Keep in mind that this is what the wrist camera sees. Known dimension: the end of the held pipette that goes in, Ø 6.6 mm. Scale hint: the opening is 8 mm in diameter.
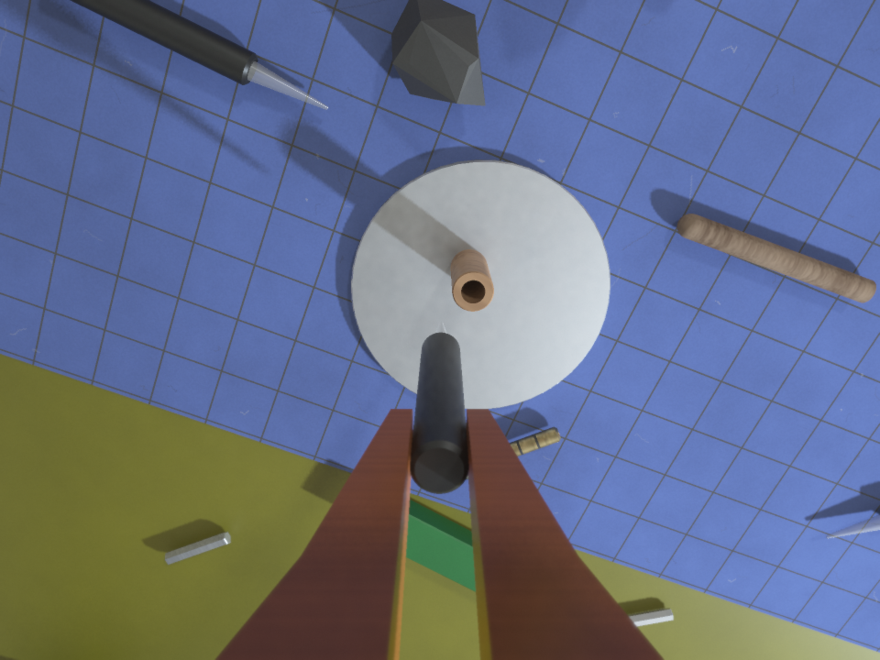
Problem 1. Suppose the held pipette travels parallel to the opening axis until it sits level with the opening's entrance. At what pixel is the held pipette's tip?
[441, 322]

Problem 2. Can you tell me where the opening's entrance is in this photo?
[473, 291]

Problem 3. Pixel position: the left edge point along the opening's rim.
[461, 292]

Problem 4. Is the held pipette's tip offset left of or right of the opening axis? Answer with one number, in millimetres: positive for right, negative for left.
-11.4

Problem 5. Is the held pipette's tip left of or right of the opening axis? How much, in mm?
left, 11.4 mm

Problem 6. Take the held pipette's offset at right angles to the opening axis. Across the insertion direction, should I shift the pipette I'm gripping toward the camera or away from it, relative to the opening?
I should shift it toward the camera.

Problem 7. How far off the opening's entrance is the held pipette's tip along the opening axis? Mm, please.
1.1 mm

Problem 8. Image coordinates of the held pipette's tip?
[441, 323]

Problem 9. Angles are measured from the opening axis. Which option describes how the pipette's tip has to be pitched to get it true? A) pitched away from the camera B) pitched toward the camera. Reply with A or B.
B

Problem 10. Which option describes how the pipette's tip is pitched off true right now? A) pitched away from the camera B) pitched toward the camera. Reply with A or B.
A

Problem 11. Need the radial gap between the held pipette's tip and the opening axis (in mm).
14.9 mm
